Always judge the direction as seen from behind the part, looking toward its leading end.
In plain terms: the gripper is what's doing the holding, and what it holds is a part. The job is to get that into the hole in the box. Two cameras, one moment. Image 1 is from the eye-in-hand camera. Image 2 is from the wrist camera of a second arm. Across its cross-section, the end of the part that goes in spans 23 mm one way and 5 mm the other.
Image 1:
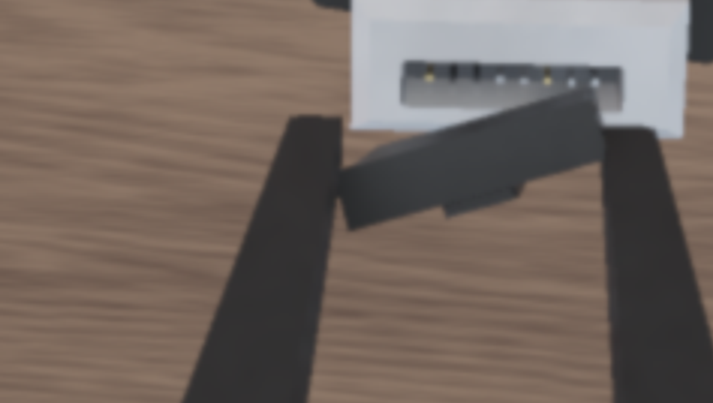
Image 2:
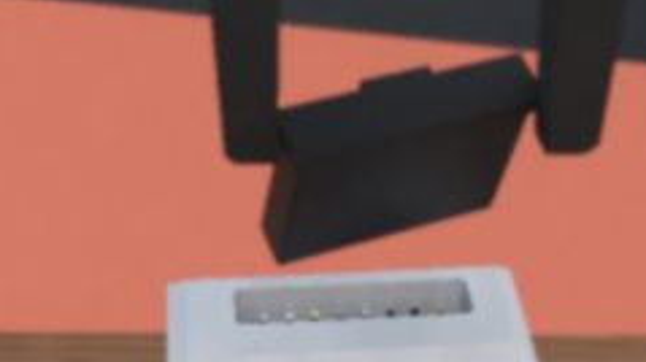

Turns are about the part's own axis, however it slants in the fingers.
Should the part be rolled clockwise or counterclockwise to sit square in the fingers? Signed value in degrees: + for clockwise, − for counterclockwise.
+18
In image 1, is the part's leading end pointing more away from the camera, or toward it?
away
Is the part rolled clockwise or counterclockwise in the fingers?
counterclockwise
